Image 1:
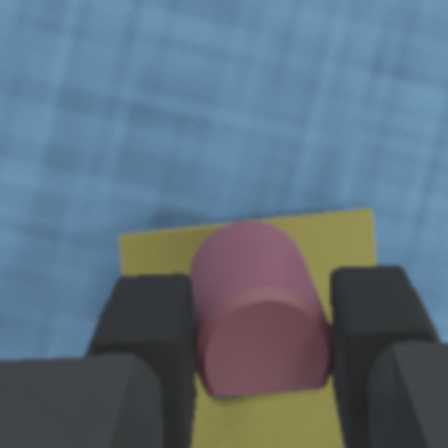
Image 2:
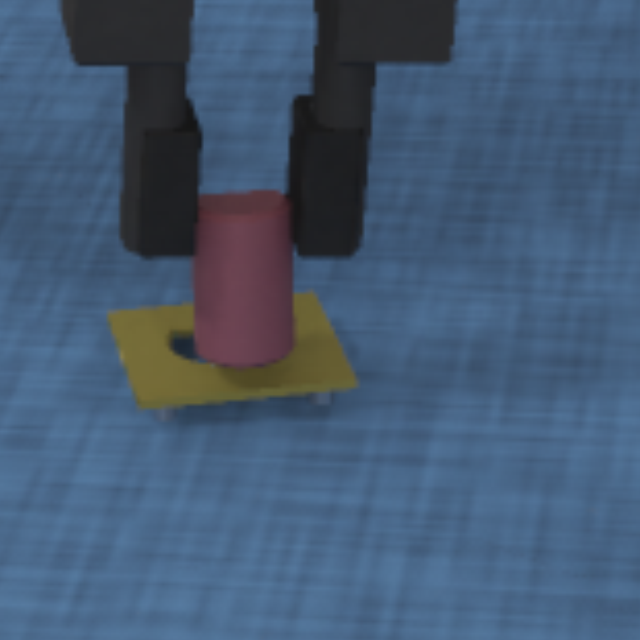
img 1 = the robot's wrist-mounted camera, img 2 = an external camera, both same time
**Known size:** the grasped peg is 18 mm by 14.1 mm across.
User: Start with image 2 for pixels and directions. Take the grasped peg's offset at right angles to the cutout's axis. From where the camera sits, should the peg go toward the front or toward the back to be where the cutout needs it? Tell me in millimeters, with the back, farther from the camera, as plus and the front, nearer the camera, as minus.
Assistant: +14.5 mm

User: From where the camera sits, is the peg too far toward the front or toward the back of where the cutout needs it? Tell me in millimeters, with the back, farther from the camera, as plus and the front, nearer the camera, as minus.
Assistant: -14.5 mm

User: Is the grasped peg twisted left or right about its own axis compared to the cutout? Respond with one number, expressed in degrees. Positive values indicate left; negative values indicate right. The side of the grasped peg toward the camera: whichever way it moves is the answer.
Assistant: 3

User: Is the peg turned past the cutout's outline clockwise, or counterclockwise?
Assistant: clockwise

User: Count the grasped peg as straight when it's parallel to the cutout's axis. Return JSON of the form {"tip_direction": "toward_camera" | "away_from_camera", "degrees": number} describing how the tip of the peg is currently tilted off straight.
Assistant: {"tip_direction": "toward_camera", "degrees": 4}
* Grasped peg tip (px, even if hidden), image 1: (247, 275)
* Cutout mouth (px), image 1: (260, 358)
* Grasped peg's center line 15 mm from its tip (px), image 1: (256, 314)
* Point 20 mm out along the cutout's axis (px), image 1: (272, 411)
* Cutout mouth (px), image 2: (224, 338)
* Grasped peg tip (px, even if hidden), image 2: (245, 352)
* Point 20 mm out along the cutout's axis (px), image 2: (223, 240)
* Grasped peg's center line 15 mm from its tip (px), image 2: (242, 274)
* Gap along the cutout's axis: 4.3 mm
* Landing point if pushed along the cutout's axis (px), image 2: (245, 373)
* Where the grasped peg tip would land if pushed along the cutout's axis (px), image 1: (245, 266)
